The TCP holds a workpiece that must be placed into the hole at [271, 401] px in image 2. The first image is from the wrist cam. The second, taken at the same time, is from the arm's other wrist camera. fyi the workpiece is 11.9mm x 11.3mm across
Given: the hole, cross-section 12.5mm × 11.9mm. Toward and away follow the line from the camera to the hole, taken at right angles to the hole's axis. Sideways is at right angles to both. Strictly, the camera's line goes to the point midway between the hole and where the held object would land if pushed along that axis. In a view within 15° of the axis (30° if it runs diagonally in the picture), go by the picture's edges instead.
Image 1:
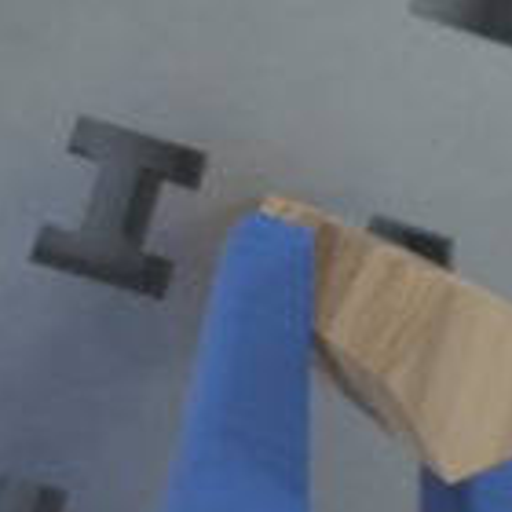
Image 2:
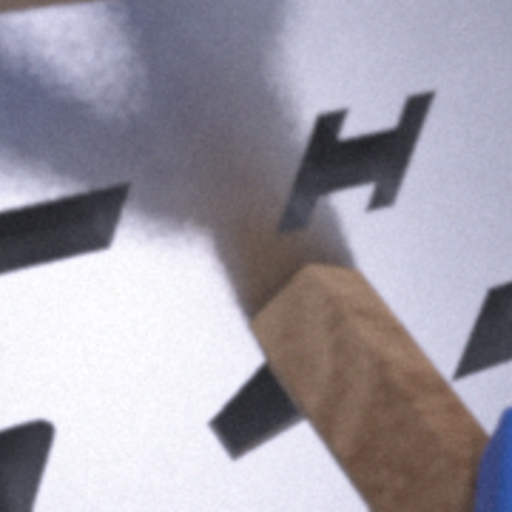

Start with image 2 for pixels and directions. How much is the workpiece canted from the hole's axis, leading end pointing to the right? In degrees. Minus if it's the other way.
0.4

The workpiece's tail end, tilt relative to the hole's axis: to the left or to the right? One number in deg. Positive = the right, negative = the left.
-0.4

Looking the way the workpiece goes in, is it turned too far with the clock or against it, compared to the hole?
With it

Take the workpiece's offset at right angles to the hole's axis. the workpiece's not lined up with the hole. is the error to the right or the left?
to the right

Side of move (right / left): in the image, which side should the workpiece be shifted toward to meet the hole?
Left

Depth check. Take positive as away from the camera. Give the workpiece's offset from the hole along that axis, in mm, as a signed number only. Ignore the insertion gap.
-9.3
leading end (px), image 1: (286, 259)
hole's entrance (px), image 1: (397, 289)
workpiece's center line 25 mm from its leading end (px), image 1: (355, 303)
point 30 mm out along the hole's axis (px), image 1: (499, 347)
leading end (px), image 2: (303, 310)
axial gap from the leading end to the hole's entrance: 0.2 mm
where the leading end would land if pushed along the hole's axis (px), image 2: (302, 308)
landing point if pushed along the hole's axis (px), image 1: (285, 259)
